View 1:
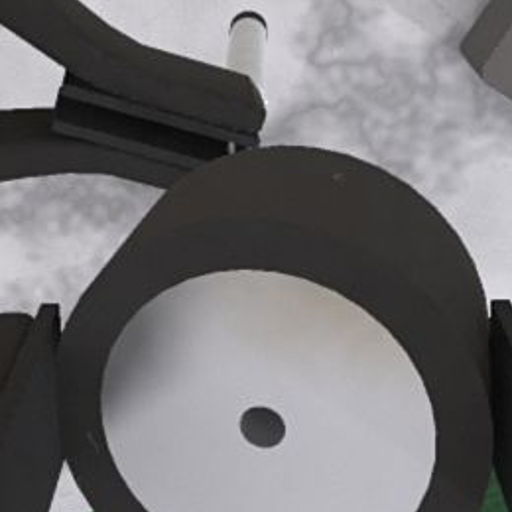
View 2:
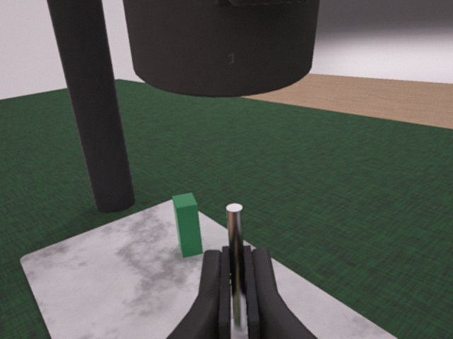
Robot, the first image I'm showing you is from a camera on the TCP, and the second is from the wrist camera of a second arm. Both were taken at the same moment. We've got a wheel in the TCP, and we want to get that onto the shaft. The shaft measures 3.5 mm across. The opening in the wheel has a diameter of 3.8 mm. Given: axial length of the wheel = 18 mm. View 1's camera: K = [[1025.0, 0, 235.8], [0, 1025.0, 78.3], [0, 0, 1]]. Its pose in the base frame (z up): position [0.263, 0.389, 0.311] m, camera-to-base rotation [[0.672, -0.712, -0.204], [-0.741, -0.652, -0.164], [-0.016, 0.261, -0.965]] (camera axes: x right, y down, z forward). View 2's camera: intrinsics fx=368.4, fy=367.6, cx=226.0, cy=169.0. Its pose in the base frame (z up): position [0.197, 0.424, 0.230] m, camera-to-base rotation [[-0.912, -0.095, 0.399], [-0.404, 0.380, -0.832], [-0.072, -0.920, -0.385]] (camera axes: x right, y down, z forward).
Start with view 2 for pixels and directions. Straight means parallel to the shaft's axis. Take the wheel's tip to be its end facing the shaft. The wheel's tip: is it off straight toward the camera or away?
Away, by 11°.
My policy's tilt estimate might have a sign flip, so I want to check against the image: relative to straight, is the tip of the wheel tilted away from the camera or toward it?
The tip is tilted away from the camera.
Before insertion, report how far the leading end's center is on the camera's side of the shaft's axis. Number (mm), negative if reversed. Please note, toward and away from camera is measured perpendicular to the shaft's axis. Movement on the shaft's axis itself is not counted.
-7
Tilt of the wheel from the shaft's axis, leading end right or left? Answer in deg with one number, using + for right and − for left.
-2
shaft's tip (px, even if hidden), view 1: [237, 188]
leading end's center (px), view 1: [299, 318]
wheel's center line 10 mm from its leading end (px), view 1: [281, 372]
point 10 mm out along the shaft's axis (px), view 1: [235, 222]
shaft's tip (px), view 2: [234, 207]
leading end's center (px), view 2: [222, 64]
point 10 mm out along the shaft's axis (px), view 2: [232, 165]
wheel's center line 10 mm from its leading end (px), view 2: [221, 13]
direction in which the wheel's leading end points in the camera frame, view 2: [0.01, 0.83, 0.56]
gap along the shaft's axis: 30 mm
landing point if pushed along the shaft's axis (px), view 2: [229, 193]
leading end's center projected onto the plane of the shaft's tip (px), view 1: [291, 198]
